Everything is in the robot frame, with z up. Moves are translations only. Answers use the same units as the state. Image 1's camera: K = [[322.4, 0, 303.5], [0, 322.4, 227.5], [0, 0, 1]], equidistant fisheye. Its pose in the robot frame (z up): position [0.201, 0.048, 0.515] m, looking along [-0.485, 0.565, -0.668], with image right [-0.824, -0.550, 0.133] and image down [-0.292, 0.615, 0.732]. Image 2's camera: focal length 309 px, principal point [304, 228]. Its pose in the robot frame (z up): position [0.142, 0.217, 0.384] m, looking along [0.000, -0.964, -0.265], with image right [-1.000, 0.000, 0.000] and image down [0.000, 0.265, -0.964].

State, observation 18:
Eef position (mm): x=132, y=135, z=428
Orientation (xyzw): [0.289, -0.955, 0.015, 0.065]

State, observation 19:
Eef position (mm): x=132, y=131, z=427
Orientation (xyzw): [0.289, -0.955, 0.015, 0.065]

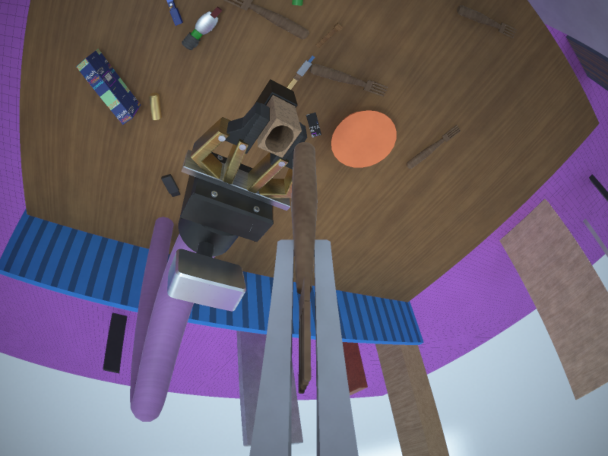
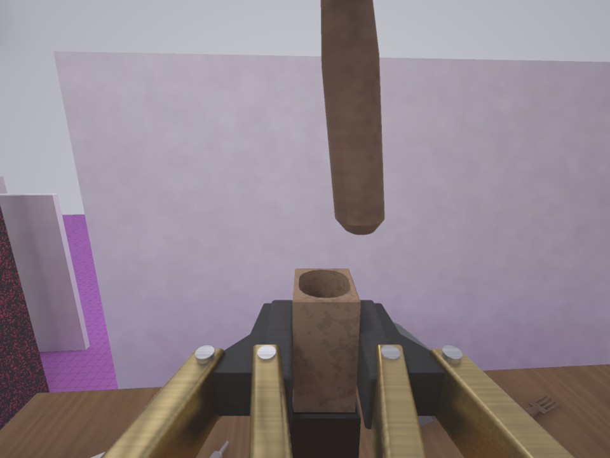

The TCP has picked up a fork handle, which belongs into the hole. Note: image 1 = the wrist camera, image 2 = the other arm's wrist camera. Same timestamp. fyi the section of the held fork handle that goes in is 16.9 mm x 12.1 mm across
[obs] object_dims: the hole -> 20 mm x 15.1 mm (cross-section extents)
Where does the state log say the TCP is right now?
x=132, y=131, z=427
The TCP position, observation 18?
x=132, y=135, z=428
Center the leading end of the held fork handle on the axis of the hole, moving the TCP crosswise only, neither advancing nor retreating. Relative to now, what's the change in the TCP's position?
x=11, y=7, z=0
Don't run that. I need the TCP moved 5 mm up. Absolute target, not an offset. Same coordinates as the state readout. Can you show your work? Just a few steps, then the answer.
Now at x=132, y=131, z=427
Move by x=0, y=0, z=5
x: 132 + 0 = 132
y: 131 + 0 = 131
z: 427 + 5 = 432
Answer: x=132, y=131, z=432
